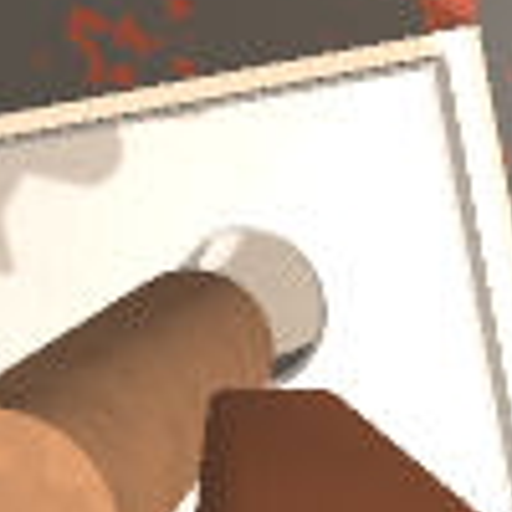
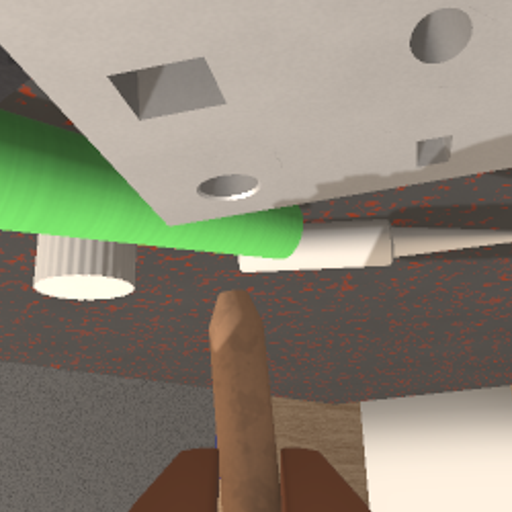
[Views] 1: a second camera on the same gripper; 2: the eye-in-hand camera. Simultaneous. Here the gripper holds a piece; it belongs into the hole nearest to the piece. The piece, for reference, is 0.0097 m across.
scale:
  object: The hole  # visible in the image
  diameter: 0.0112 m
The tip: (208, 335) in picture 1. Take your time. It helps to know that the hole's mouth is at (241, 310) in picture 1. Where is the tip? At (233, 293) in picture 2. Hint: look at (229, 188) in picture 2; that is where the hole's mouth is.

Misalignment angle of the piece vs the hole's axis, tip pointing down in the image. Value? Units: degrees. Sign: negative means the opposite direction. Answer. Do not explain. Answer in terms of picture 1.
0.9

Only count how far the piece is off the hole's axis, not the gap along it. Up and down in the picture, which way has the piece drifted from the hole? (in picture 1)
Up

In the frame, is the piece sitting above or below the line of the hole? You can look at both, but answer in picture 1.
Above
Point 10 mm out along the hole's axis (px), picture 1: (217, 334)
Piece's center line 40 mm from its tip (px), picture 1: (39, 491)
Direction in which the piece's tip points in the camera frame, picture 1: [0.08, -0.08, 0.99]
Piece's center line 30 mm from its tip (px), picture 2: (249, 476)
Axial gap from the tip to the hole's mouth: 19.9 mm
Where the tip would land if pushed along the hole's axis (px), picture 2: (223, 192)
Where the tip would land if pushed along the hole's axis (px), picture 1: (257, 287)
